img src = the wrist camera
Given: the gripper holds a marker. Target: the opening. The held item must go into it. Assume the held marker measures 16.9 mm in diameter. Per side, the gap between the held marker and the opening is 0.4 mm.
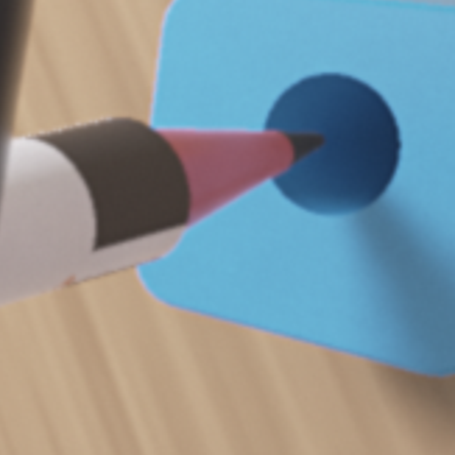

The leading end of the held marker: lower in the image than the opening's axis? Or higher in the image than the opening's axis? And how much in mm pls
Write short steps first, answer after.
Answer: Leading end at (318, 140), opening at (329, 144)
Gap along the axis ≈ 1.1 mm
Pushed straight in, it lands at (323, 139)
Its miss has a component of 5.4 px up in the image
Scale that way ≈ 8.1 px/mm
Offset = 5.4 / 8.1 = 0.7 mm
Answer: Higher, 0.7 mm
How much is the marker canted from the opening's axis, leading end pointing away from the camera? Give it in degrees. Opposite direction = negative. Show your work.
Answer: Leading end at (318, 140)
30 mm back along its center line: (159, 181)
If it were straight, that would be at (172, 152)
The difference has a component of 17.1 px away from the camera
At about 7.78 px/mm, that's 17.1 / 7.78 = 2.2 mm
Its tail end leans asin(2.2 / 30) = 4° that way, so its leading end points towards the camera
Answer: -4
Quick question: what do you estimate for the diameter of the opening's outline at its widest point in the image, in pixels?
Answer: 144 px
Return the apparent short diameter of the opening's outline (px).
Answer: 138 px
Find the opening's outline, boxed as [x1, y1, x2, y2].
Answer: [261, 72, 401, 216]
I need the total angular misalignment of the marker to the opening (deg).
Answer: 8°
